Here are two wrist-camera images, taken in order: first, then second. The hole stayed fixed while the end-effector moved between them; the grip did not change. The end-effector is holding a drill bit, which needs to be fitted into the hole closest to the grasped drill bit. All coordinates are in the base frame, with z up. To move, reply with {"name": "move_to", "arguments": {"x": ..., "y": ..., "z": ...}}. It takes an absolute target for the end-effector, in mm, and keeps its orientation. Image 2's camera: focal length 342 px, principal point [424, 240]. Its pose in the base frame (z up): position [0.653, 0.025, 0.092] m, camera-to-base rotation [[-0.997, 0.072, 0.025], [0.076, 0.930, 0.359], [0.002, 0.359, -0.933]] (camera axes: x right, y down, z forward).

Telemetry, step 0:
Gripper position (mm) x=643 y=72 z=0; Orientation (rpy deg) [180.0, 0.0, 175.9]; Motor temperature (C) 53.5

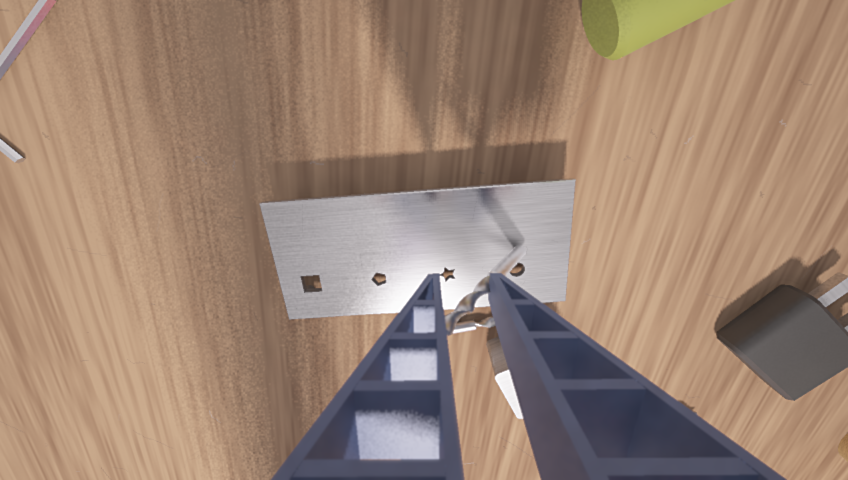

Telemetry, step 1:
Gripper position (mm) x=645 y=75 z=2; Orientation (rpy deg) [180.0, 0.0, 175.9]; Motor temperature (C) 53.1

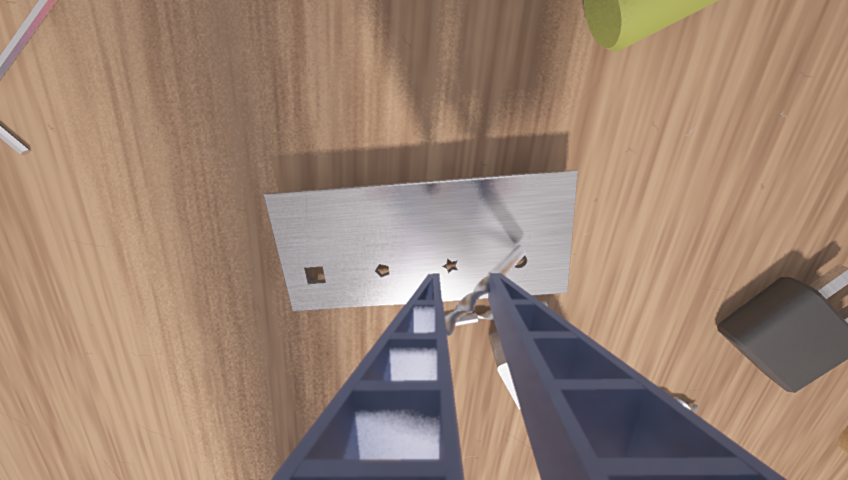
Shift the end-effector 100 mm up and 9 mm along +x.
{"name": "move_to", "arguments": {"x": 654, "y": 75, "z": 102}}
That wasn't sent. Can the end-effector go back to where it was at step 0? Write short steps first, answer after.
Now at x=645 y=75 z=2
Move by x=-2 y=-3 z=-2
x: 645 - 2 = 643
y: 75 - 3 = 72
z: 2 - 2 = 0
So: {"name": "move_to", "arguments": {"x": 643, "y": 72, "z": 0}}
